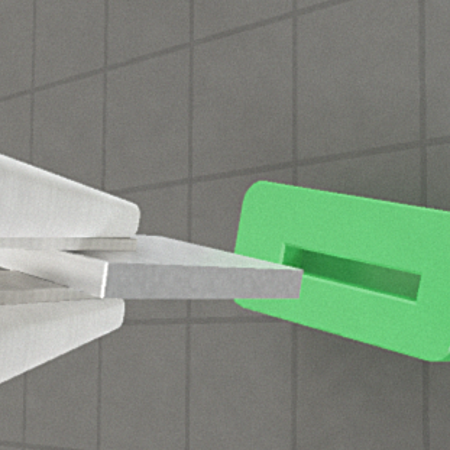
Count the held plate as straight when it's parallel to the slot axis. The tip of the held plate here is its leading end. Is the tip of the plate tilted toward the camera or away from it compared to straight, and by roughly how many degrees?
Away from the camera, 2°
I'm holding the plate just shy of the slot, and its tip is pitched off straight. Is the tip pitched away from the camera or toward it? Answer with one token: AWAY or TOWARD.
AWAY
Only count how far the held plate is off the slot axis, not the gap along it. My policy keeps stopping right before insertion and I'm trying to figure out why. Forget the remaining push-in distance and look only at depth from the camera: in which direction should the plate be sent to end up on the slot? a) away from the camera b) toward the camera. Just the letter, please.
b
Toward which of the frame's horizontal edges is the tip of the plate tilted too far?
Toward the top edge
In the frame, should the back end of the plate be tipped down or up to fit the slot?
up
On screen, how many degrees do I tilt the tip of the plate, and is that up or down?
2°, down
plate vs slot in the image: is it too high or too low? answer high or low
low
